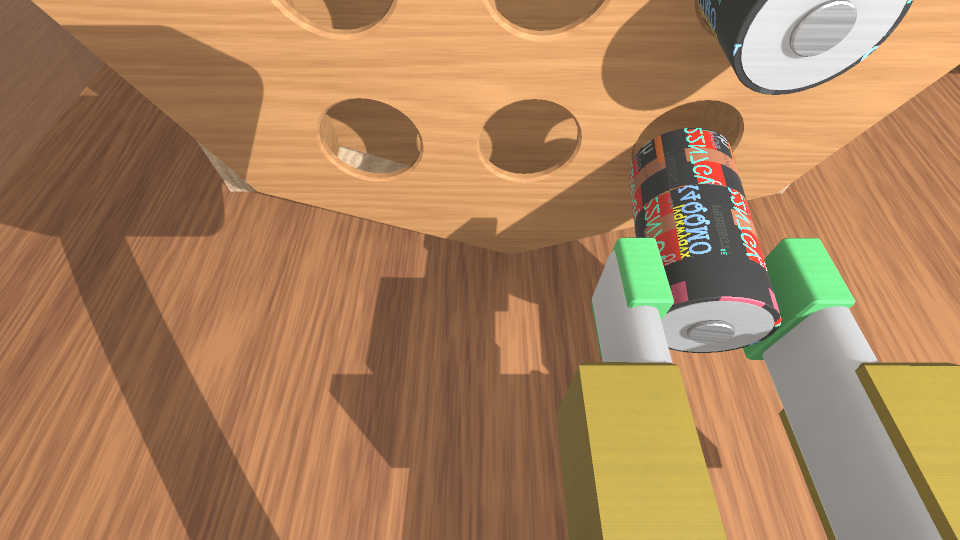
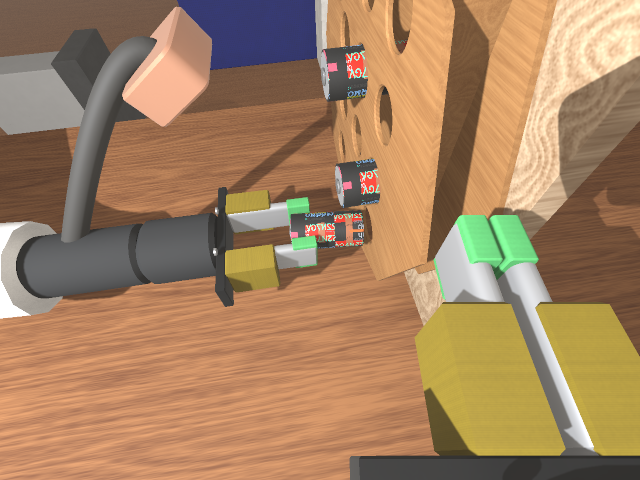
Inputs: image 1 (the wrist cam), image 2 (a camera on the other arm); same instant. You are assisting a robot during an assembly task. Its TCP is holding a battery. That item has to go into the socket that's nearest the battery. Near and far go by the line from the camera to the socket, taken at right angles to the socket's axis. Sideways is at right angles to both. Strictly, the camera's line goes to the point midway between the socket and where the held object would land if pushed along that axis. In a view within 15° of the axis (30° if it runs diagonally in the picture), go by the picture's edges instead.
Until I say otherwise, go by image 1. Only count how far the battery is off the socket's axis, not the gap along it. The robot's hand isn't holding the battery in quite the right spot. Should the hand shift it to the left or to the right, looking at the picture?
It should shift it to the right.
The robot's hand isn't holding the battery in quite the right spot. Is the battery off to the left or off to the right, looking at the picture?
It's off to the left.
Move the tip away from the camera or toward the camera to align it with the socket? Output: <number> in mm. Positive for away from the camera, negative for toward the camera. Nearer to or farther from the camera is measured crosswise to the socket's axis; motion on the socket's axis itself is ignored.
-3
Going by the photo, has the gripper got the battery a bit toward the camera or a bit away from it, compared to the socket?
A bit away from the camera, 3 mm.
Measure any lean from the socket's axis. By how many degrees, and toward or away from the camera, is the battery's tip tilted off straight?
3.9 degrees, away from the camera.
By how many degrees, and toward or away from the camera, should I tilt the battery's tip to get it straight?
3.9 degrees, toward the camera.
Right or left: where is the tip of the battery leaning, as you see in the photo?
right
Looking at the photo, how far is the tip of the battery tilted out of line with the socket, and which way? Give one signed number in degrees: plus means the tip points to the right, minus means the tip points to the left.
5.4°
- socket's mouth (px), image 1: (685, 145)
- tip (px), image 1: (678, 165)
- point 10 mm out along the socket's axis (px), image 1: (695, 171)
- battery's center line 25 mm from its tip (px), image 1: (692, 237)
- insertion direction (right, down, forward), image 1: [0.00, -0.84, 0.55]
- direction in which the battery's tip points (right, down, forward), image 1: [0.11, -0.83, 0.55]
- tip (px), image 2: (361, 227)
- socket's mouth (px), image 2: (366, 224)
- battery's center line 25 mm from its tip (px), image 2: (326, 229)
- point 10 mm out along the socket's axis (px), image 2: (352, 226)
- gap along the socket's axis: 3 mm
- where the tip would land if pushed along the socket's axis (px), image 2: (365, 227)
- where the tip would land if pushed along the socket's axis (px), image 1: (675, 157)
